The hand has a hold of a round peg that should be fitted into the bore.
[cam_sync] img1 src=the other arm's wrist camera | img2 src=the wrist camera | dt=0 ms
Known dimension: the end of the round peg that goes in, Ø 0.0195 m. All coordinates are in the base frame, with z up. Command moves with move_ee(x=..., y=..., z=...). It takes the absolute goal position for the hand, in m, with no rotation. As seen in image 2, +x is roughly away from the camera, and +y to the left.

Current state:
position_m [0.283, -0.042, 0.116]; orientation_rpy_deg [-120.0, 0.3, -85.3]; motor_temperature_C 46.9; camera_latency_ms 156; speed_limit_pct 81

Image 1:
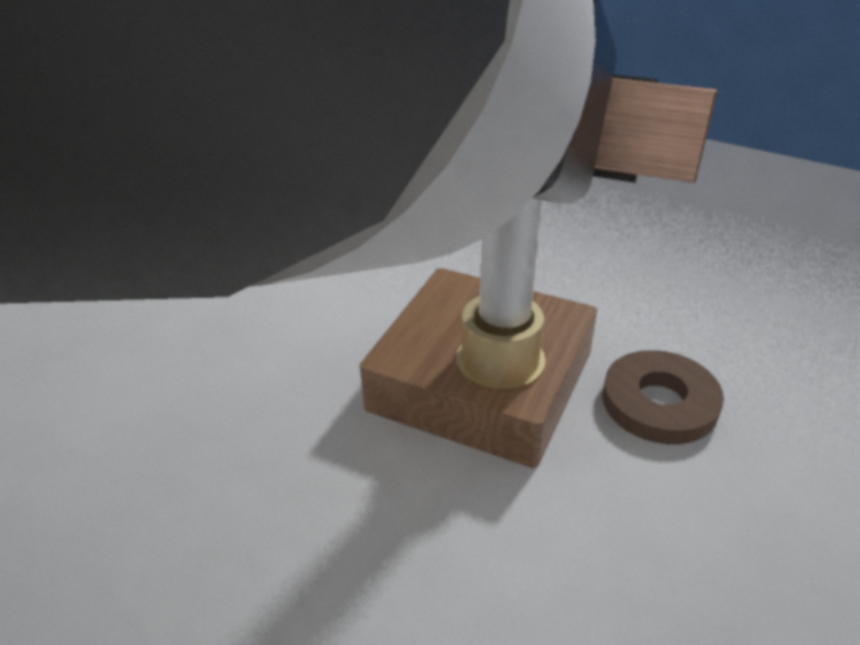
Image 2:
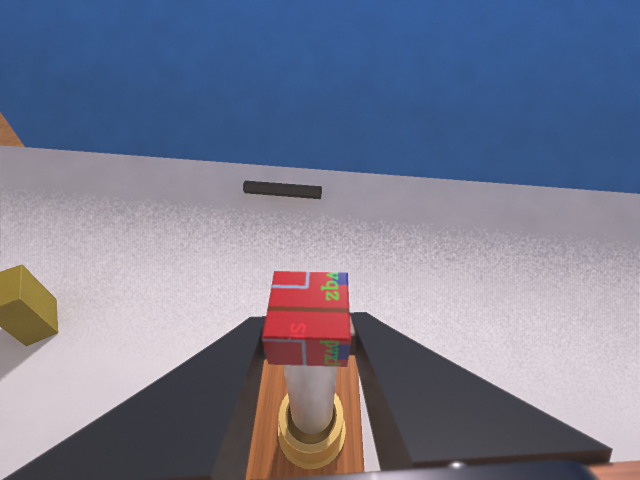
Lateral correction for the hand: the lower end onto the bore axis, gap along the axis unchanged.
move_ee(x=0.282, y=-0.042, z=0.116)
